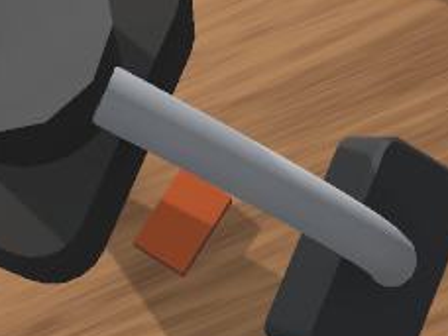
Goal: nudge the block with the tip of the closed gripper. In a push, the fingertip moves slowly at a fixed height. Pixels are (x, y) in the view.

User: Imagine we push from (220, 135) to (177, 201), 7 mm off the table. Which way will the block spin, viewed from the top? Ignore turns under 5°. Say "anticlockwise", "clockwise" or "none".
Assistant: anticlockwise
